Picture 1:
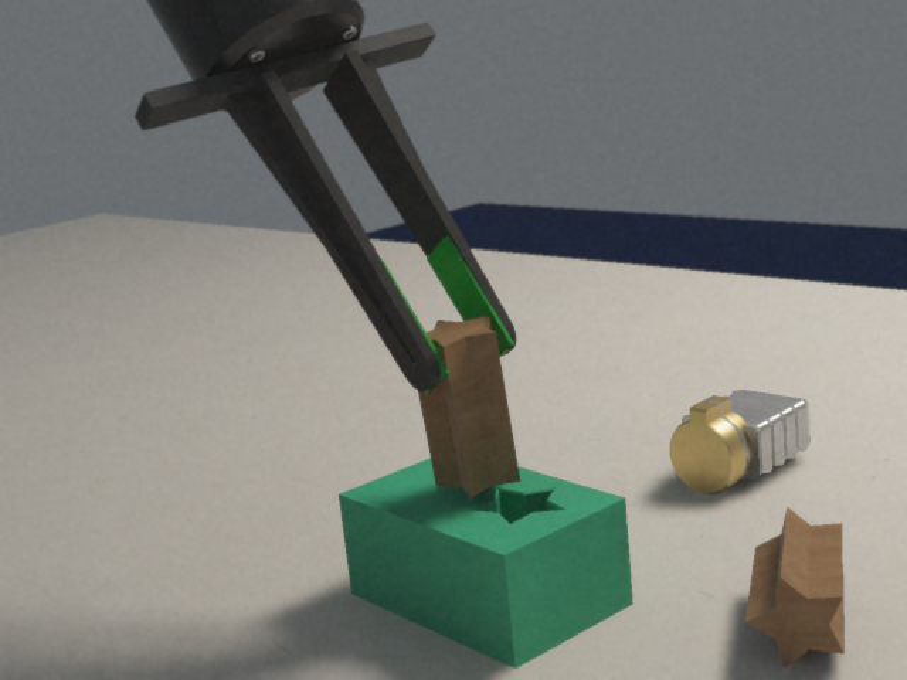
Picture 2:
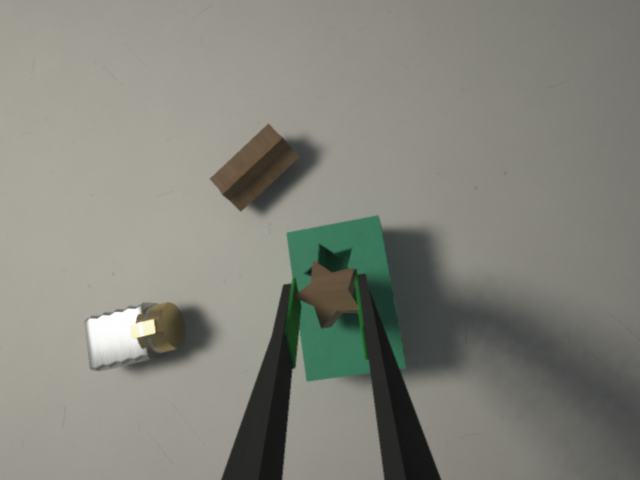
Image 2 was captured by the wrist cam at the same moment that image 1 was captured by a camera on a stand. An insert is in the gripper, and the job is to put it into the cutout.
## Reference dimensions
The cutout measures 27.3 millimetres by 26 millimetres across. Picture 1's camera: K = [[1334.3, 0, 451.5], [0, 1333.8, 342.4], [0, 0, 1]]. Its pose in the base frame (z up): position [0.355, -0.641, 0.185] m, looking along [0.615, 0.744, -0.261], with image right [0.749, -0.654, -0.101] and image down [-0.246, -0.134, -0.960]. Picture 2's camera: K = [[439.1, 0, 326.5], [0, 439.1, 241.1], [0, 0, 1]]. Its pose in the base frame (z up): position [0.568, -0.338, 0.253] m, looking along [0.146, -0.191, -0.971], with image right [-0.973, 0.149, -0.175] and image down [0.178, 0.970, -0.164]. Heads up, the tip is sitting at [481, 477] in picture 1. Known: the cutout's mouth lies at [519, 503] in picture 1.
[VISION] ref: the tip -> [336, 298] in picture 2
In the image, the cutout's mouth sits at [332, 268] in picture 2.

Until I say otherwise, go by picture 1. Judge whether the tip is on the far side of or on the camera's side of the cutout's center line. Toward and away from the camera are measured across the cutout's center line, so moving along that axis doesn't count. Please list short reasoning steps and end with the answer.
Tip at [481, 477], cutout at [519, 503]
Gap along the axis ≈ 4.9 mm
Pushed straight in, it lands at [482, 492]
Its miss has a component of 14.4 px away from the camera
Scale that way ≈ 1.25 px/mm
Offset = 14.4 / 1.25 = 11.5 mm
So: Far side

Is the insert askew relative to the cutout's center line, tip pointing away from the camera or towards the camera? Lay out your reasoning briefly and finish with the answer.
If it were straight, the insert would be seen about 69° from end-on
It's seen about 66° from end-on
Its rear end leans 69 - 66 = 3° towards the camera, so its tip points away from the camera
So: Away

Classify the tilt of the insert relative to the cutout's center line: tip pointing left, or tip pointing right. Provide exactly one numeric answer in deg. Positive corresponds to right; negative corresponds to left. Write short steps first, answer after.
Tip at [481, 477]
30 mm back along its center line: [464, 386]
If it were straight, that would be at [471, 383]
The difference has a component of 6.8 px left
At about 3.37 px/mm, that's 6.8 / 3.37 = 2.0 mm
Its rear end leans asin(2.0 / 30) = 4° that way, so its tip points right
So: 4

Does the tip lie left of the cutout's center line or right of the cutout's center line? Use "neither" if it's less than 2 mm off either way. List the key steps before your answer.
Tip at [481, 477], cutout at [519, 503]
Gap along the axis ≈ 4.9 mm
Pushed straight in, it lands at [482, 492]
Its miss has a component of 35.3 px left
Scale that way ≈ 3.34 px/mm
Offset = 35.3 / 3.34 = 10.6 mm
So: Left
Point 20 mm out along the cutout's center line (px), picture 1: [513, 439]
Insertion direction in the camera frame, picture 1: [0.10, 0.96, 0.26]
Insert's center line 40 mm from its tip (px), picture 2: [329, 293]
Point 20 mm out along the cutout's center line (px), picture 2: [325, 264]
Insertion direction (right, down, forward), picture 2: [0.18, 0.16, 0.97]
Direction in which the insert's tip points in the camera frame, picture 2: [0.09, 0.18, 0.98]
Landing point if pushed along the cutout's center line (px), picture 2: [337, 299]

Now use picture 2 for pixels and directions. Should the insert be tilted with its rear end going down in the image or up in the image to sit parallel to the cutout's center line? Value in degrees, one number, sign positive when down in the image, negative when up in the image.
1
